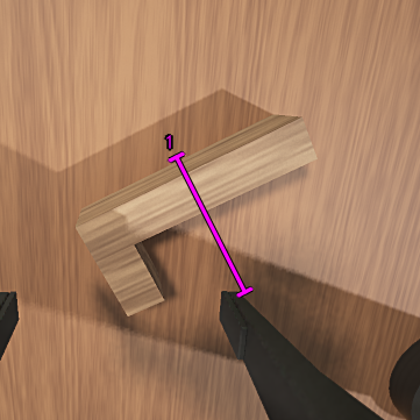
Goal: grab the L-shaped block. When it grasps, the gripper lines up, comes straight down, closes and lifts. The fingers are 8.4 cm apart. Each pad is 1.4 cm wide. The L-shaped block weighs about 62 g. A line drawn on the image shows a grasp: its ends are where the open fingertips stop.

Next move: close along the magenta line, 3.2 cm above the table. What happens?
The fingers miss it, and close on air.
